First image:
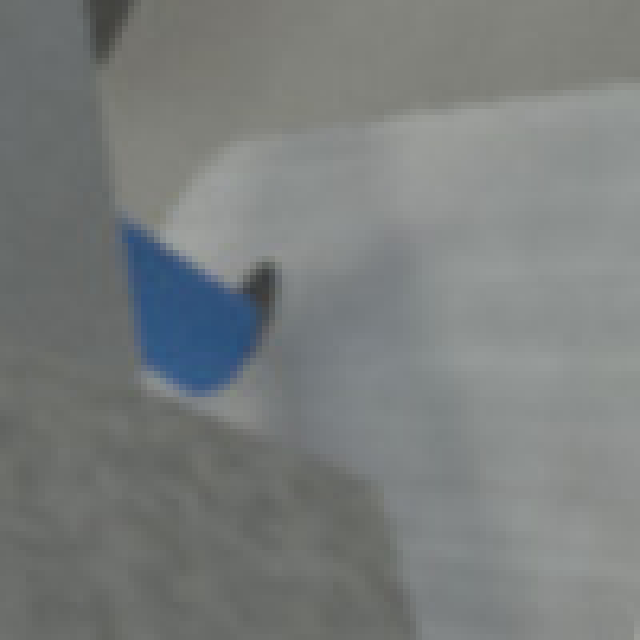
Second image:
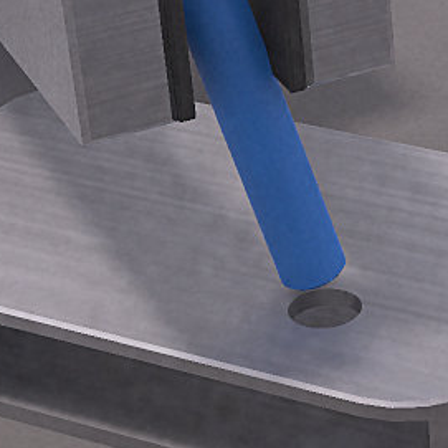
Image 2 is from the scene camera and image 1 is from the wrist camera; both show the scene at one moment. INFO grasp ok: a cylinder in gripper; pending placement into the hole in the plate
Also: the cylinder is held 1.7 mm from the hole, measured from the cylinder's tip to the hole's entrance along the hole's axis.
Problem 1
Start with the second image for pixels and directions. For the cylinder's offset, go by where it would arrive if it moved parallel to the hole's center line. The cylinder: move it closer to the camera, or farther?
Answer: Closer
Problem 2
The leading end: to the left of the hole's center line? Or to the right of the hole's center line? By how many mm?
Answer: left, 1 mm
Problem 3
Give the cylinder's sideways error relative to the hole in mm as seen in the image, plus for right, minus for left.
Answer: -1 mm
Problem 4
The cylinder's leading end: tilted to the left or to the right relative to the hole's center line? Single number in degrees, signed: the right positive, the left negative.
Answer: 14
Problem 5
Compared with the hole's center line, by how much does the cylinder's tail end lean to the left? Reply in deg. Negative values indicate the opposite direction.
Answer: 14
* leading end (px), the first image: (223, 351)
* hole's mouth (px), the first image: (248, 317)
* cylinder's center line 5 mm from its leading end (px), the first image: (159, 309)
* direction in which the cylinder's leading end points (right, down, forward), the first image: [0.77, 0.54, 0.33]
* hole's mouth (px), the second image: (324, 308)
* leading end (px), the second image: (314, 273)
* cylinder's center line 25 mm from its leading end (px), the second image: (227, 48)
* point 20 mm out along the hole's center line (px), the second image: (307, 120)
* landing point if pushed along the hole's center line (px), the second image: (316, 288)
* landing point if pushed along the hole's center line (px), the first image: (250, 362)
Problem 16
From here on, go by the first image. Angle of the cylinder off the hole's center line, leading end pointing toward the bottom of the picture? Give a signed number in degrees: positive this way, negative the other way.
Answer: 9
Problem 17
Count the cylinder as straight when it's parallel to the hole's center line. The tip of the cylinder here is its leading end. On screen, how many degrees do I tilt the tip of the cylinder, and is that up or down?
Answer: 9°, up
